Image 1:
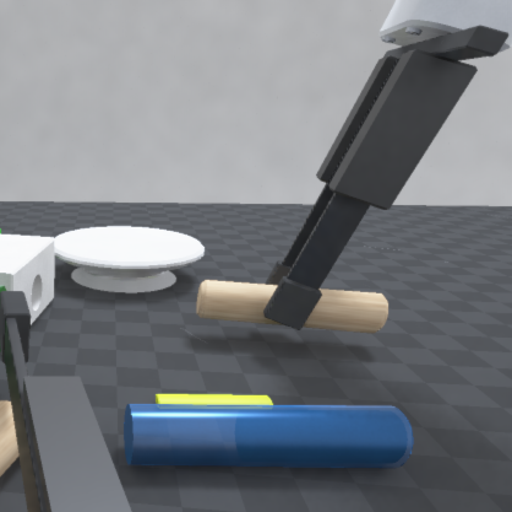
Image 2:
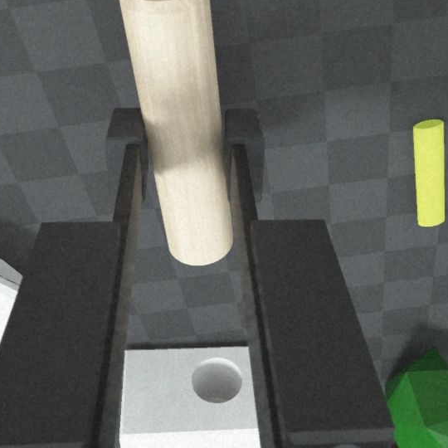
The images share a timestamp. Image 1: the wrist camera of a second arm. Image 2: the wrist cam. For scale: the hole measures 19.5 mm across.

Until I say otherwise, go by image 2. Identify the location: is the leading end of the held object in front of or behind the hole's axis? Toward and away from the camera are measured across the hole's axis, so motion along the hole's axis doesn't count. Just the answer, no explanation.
In front
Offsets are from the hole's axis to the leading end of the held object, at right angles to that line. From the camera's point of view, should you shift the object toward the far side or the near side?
The far side
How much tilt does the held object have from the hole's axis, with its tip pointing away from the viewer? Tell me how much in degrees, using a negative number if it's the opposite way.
-1.4
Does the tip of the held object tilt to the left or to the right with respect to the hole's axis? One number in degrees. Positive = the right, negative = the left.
6.1
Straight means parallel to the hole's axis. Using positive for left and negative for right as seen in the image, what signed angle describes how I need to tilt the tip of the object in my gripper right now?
6.1°
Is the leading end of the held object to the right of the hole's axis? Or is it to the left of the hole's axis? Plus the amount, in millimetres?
6.4 mm left
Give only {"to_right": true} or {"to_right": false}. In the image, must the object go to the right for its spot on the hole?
{"to_right": true}
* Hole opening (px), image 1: [36, 292]
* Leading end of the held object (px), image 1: [198, 298]
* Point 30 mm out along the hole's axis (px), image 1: [92, 297]
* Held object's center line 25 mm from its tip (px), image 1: [252, 303]
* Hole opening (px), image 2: [217, 380]
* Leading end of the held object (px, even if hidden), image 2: [201, 245]
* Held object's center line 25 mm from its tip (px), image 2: [192, 183]
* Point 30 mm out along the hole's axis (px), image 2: [219, 336]
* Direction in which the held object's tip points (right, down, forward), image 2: [0.03, 0.70, 0.71]
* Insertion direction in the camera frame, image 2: [-0.08, 0.69, 0.72]
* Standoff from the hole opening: 82.4 mm
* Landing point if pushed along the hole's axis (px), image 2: [199, 386]
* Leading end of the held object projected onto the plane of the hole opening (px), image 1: [40, 284]
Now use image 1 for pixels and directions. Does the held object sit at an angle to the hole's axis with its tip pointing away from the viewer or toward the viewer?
Toward
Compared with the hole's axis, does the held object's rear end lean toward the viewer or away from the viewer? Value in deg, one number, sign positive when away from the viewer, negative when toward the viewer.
6.2
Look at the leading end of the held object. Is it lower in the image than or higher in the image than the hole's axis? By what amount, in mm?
4.4 mm higher
